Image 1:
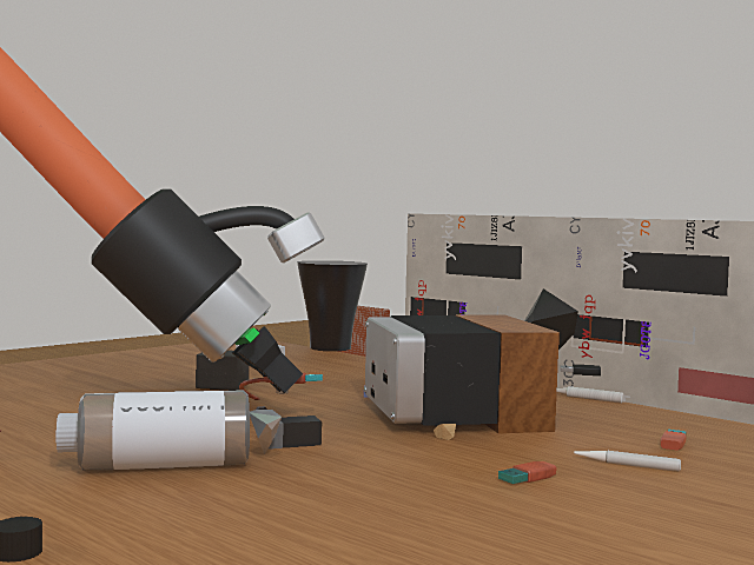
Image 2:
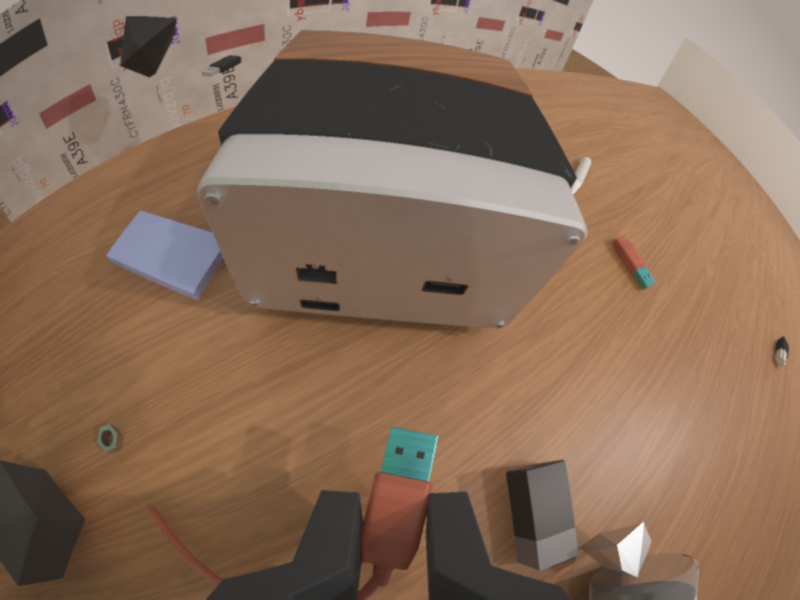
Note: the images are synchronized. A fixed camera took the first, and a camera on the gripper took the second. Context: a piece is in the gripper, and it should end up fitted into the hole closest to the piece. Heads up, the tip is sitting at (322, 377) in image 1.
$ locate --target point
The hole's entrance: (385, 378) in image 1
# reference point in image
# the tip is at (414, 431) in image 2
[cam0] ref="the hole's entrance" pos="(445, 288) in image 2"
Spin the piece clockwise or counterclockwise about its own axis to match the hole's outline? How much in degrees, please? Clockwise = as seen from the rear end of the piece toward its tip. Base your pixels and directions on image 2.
Clockwise, 10°
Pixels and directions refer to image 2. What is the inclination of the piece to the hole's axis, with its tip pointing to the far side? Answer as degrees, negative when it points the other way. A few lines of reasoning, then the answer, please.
If it were straight, the piece would be seen about 83° from end-on
It's seen about 84° from end-on
Its rear end leans 84 - 83 = 1° to the far side, so its tip points to the near side
Final answer: -1
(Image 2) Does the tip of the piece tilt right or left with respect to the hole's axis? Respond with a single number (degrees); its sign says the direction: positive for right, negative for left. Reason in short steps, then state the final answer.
Tip at (414, 431)
30 mm back along its center line: (389, 543)
If it were straight, that would be at (412, 546)
The difference has a component of 24.0 px left
At about 4.12 px/mm, that's 24.0 / 4.12 = 5.8 mm
Its rear end leans asin(5.8 / 30) = 11° that way, so its tip points right
Final answer: +11
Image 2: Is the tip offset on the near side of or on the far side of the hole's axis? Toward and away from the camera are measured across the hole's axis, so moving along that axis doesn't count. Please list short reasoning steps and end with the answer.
Image 2: tip at (414, 431), hole at (445, 288)
Image 1: tip at (322, 377), hole at (385, 378)
Let g be the gap along the axis, d the offset away from image 2's camera, and s the offset to the right in image 2
s ≈ -9.3 mm
In image 2 it looks 35.8 mm out along the axis: 0.85 g + 0.52 d + 0.03 s = 35.8
In image 1 it looks -1.5 mm across the axis (down is positive): 1.0 d - 0.05 s = -1.5
Solving: g = 43.6 mm, d = -2.0 mm
Final answer: Near side
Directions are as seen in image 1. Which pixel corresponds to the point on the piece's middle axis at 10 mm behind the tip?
(308, 377)
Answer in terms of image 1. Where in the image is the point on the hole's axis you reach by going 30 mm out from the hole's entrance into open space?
(343, 379)
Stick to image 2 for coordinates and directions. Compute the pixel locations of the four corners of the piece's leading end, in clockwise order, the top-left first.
(390, 426), (438, 435), (436, 437), (391, 428)
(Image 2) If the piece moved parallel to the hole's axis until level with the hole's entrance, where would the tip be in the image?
(414, 285)
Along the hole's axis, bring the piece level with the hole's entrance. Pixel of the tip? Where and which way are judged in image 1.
(382, 376)
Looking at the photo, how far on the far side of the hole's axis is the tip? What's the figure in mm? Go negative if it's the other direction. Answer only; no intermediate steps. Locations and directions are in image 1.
+9.4
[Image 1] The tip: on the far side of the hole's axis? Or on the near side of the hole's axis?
Far side
